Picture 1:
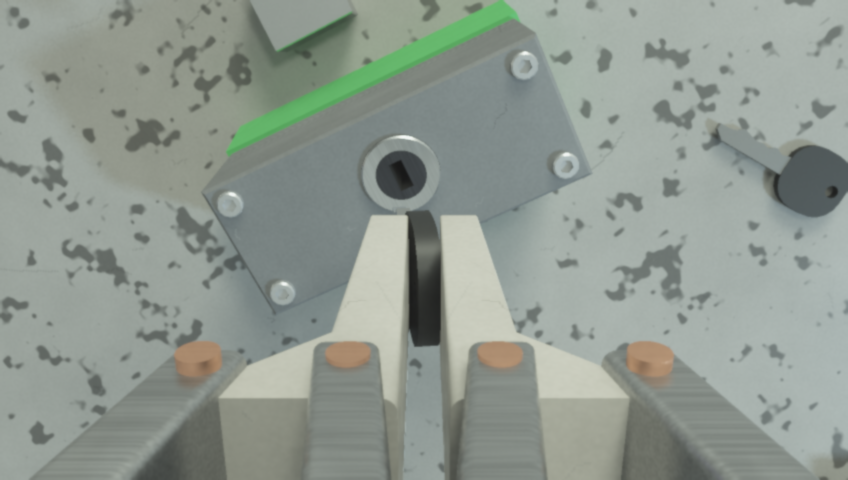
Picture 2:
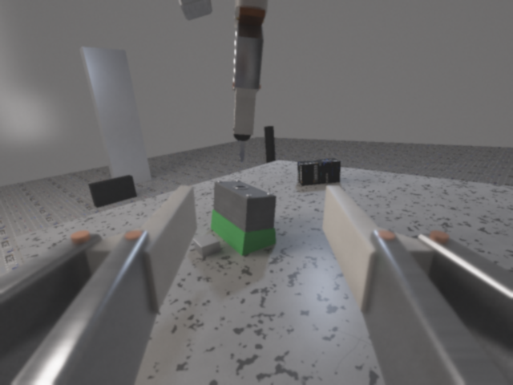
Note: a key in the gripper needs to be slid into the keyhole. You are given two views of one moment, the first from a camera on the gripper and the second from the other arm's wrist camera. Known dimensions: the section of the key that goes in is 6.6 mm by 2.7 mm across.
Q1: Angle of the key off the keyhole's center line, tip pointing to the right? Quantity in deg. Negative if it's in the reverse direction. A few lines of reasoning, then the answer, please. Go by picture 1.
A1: Tip at (399, 211)
30 mm back along its center line: (417, 266)
If it were straight, that would be at (398, 267)
The difference has a component of 18.9 px to the right
At about 5.86 px/mm, that's 18.9 / 5.86 = 3.2 mm
Its rear end leans asin(3.2 / 30) = 6° that way, so its tip points to the left
Answer: -6
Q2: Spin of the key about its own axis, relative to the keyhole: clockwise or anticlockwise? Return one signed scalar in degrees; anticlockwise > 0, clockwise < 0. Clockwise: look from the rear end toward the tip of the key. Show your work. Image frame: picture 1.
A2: Across its tip, its midline runs from (392, 211) to (405, 211)
Matched to the keyhole, that would run from (393, 214) to (404, 208)
So it's rolled about 25° clockwise
Answer: -25
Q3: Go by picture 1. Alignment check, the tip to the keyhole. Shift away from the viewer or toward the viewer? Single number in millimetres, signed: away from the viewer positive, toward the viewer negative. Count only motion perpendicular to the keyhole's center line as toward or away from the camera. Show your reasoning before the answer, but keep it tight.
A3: Picture 1: tip at (399, 211), keyhole at (401, 175)
Picture 2: tip at (241, 162), keyhole at (240, 186)
Let g be the gap along the axis, d the offset away from picture 1's camera, and s the offset to the right in picture 1
s ≈ -0.5 mm
In picture 1 it looks 7.4 mm out along the axis: 0.28 g + 0.96 d = 7.4
In picture 2 it looks 29.4 mm out along the axis: 0.98 g + 0.01 d + 0.21 s = 29.4
Solving: g = 30.1 mm, d = -1.1 mm
Answer: 1.1
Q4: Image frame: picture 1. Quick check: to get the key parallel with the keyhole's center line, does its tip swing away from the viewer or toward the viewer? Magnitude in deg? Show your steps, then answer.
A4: Tip at (399, 211)
30 mm back along its center line: (417, 266)
If it were straight, that would be at (398, 267)
The difference has a component of 1.5 px toward the viewer
At about 5.4 px/mm, that's 1.5 / 5.4 = 0.3 mm
Its rear end leans asin(0.3 / 30) = 1° that way, so its tip points away from the viewer
Answer: 1° toward
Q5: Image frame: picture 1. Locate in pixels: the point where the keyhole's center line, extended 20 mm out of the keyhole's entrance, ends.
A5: (401, 200)
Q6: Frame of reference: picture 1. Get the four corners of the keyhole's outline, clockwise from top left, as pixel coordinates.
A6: (388, 165), (401, 159), (413, 185), (401, 191)
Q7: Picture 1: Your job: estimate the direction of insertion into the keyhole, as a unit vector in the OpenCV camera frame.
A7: [-0.03, -0.36, 0.93]
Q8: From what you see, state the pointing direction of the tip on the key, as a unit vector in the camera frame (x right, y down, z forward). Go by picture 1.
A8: [-0.14, -0.35, 0.93]
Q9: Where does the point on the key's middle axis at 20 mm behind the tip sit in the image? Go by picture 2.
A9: (241, 145)
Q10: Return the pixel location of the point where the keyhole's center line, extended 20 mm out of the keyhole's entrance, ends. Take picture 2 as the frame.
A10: (241, 170)
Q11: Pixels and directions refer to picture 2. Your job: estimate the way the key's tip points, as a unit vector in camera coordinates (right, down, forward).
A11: [-0.05, 0.99, 0.13]
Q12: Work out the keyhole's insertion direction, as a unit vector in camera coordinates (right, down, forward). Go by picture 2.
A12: [-0.07, 0.97, 0.23]
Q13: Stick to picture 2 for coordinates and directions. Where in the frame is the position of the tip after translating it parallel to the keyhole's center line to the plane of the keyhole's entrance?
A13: (240, 186)
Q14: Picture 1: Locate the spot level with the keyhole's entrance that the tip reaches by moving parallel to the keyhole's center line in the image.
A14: (399, 171)
